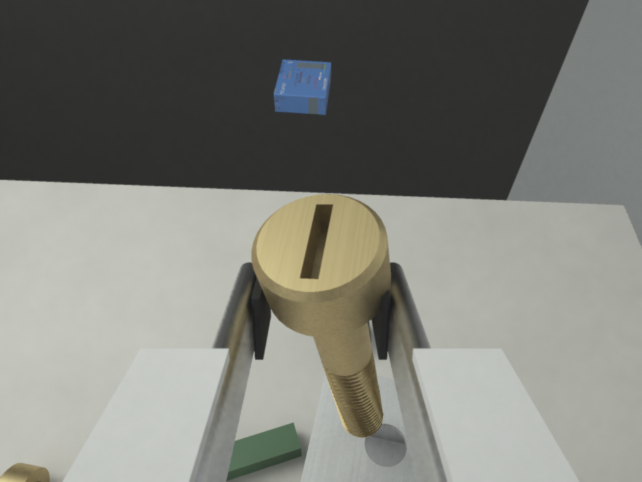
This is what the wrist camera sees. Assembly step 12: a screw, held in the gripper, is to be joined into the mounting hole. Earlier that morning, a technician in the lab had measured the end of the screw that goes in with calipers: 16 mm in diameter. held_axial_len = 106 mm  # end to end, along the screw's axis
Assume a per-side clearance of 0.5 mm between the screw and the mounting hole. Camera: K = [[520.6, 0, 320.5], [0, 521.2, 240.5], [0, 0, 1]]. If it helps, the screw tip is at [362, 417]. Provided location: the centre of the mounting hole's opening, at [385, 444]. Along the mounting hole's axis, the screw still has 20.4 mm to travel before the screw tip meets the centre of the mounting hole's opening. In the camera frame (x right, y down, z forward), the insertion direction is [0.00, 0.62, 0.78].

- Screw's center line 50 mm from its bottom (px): [346, 356]
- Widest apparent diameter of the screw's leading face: 39 px
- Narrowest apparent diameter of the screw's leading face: 38 px
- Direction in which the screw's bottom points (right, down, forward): [0.15, 0.62, 0.77]
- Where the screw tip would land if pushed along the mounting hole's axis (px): [359, 435]
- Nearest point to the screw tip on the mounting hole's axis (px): [391, 427]
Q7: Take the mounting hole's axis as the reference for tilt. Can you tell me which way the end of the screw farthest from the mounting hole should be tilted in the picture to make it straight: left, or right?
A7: Right
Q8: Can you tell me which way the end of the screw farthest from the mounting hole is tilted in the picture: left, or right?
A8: Left
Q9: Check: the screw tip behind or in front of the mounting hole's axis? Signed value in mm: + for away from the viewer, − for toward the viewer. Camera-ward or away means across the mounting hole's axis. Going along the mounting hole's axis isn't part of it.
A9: 0.4
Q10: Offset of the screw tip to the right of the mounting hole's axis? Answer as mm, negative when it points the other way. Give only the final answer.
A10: -11.1
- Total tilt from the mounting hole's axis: 9°
